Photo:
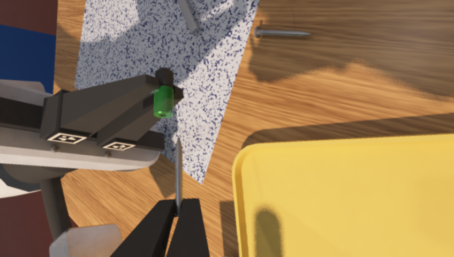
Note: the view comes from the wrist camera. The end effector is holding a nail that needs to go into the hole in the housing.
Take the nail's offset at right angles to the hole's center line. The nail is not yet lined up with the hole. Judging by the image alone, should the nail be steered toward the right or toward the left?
Toward the left
